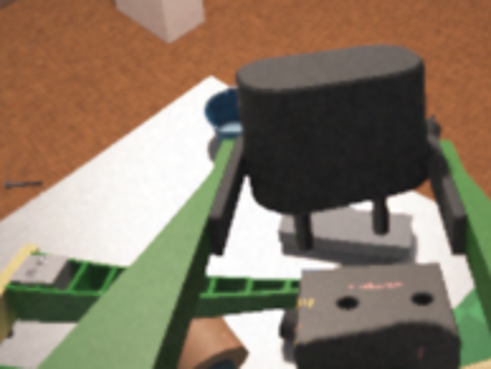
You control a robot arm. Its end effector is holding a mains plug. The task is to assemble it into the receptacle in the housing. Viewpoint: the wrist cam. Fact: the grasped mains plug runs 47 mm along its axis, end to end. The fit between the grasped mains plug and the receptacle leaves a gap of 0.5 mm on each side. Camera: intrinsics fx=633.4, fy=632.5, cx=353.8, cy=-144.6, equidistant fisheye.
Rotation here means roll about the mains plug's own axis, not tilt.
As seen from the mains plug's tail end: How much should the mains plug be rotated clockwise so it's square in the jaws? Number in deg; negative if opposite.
15.4
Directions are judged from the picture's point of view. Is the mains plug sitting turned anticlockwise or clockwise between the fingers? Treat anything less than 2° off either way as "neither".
Anticlockwise
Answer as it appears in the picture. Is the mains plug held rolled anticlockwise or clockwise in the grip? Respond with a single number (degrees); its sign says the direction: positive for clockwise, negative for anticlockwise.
-15.4
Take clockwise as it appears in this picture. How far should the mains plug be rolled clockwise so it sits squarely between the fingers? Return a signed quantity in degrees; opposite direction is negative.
15.4
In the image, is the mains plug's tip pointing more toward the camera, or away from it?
Away
